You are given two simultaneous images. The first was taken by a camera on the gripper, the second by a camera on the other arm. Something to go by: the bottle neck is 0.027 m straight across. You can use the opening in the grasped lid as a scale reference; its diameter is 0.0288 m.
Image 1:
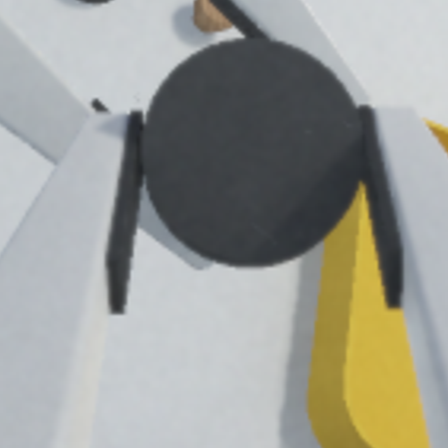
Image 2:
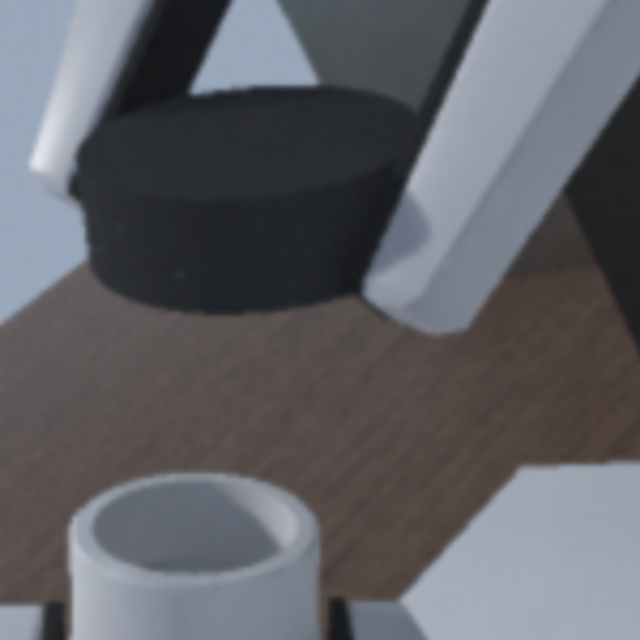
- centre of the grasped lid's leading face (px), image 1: (249, 159)
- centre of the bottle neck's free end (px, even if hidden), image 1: (268, 151)
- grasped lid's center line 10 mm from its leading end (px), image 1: (252, 147)
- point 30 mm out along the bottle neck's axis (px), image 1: (283, 137)
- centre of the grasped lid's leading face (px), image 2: (255, 245)
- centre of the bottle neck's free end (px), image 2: (193, 524)
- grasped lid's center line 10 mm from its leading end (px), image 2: (247, 148)
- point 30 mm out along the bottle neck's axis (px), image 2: (189, 257)
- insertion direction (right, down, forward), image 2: [0.03, 0.92, 0.40]
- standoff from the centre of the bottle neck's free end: 31.5 mm
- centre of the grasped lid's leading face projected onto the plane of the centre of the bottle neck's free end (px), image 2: (255, 529)
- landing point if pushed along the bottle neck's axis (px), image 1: (238, 171)

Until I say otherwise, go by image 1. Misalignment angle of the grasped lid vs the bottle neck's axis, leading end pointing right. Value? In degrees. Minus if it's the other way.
+0.2

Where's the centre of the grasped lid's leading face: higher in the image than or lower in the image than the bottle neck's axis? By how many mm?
lower, 3.6 mm

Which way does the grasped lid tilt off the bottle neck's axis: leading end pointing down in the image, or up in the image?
down
